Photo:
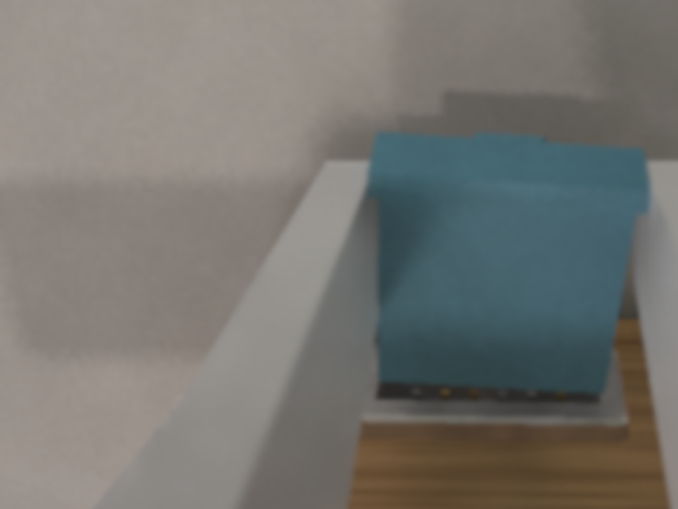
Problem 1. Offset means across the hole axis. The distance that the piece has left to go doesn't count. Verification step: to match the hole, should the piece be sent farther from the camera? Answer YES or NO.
YES
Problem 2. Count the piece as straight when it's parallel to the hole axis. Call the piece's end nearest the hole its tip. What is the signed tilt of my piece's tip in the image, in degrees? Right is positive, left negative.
-3°
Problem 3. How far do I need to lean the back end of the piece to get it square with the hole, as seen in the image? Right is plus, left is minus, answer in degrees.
-3°
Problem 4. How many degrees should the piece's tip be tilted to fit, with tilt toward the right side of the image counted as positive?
3°
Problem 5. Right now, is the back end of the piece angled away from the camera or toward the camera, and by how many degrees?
Toward the camera, 5 degrees
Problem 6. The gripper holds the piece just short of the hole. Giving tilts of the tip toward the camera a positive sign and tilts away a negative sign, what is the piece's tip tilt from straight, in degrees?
-5°
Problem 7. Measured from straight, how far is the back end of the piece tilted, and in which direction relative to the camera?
5°, toward the camera
